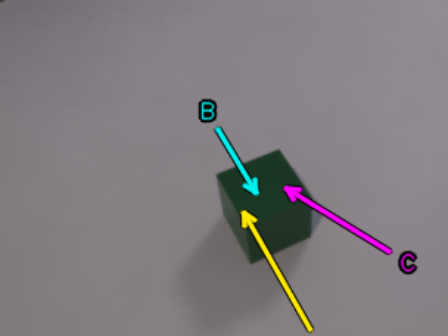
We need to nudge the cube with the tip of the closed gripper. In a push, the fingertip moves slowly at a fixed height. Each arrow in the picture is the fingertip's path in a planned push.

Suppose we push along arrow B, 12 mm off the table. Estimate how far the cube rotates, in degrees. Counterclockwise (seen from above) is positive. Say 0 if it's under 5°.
0
